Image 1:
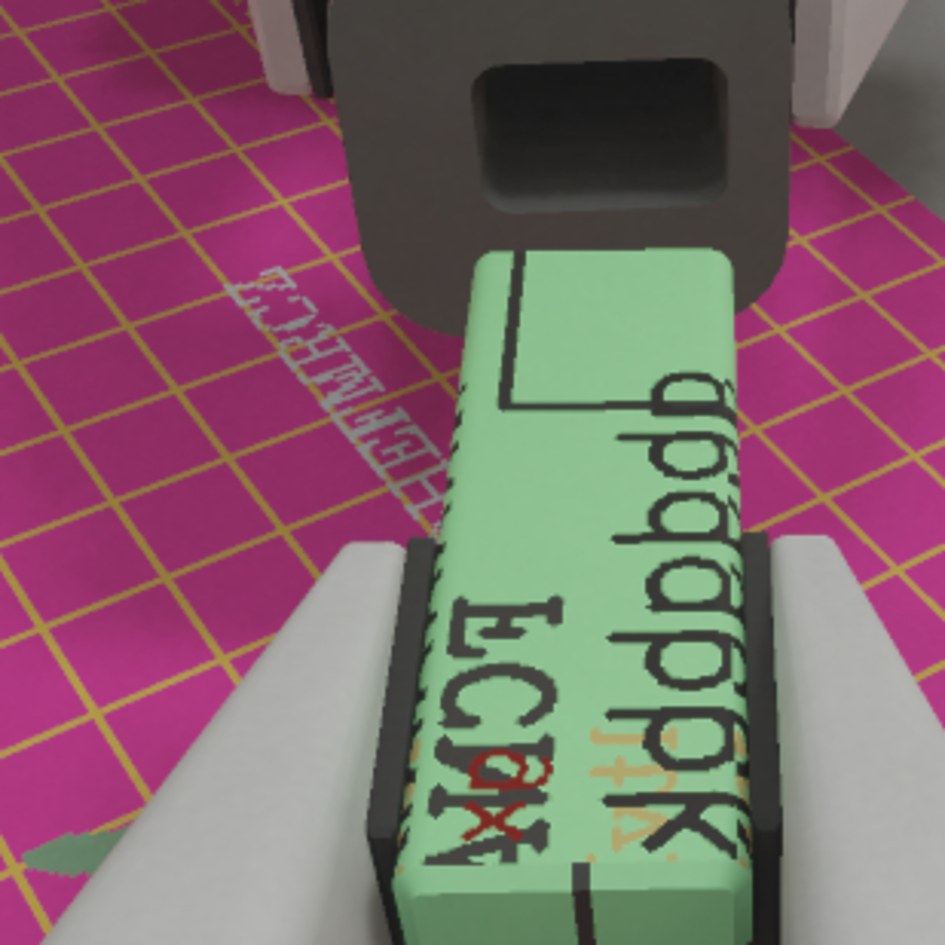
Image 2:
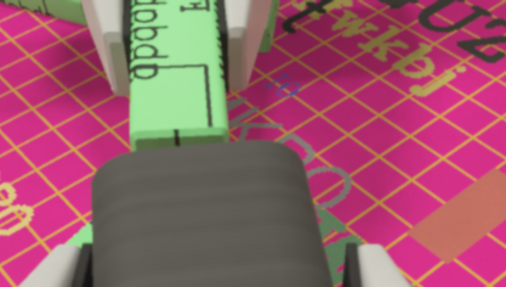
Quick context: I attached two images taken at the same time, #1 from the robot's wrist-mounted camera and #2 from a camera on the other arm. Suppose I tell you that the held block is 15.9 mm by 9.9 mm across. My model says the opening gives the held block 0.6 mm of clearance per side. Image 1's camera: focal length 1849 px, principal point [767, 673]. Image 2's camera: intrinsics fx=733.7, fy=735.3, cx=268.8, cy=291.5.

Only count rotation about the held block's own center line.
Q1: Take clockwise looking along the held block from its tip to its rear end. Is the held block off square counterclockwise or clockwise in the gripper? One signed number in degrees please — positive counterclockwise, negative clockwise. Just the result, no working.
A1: 0.0
